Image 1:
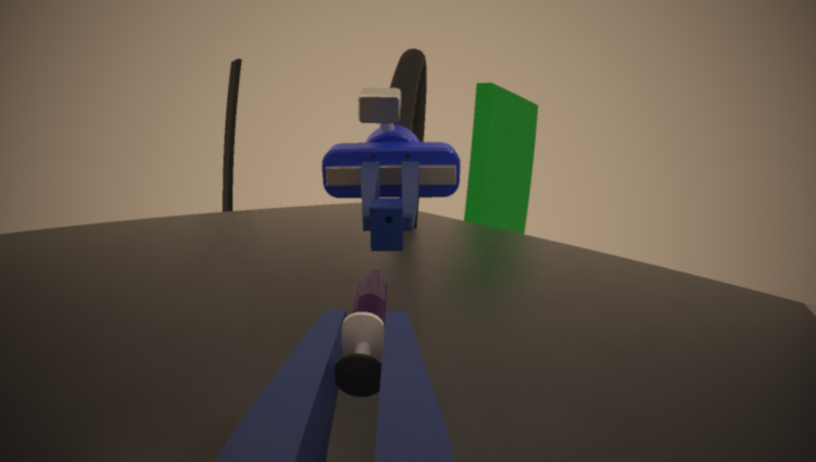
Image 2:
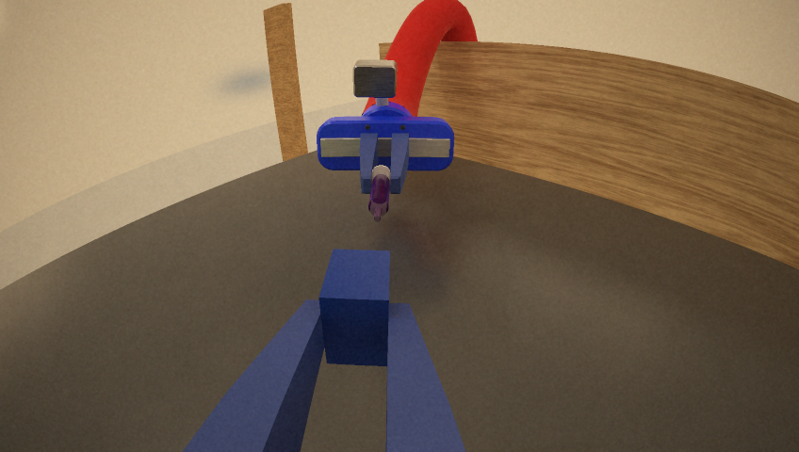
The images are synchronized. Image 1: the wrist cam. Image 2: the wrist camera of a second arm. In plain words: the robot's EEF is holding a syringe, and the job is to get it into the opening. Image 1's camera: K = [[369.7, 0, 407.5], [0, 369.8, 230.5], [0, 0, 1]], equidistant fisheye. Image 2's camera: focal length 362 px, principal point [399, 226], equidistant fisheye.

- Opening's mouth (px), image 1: [389, 219]
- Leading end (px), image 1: [375, 272]
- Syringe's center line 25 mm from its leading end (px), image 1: [371, 295]
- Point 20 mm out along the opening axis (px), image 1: [388, 227]
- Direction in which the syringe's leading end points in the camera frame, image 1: [-0.02, -0.26, 0.96]
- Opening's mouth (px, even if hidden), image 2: [357, 267]
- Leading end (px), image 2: [377, 218]
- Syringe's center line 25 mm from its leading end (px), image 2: [379, 202]
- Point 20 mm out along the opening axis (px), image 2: [361, 242]
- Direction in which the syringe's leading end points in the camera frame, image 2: [0.01, 0.44, -0.90]
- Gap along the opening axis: 65.7 mm
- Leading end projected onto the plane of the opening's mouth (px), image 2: [370, 288]
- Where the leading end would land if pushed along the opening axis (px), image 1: [381, 234]
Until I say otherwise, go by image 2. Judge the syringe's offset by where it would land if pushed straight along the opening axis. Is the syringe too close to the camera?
No.
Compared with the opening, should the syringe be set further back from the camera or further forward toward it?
Further forward
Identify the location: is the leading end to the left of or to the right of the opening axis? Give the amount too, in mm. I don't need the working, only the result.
5.9 mm right
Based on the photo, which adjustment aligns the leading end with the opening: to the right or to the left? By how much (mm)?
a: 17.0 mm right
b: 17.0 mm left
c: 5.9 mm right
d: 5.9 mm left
d
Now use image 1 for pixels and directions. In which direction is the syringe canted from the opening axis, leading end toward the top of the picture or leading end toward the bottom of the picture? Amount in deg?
0°
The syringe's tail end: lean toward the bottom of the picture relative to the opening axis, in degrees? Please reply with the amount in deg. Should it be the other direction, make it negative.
0
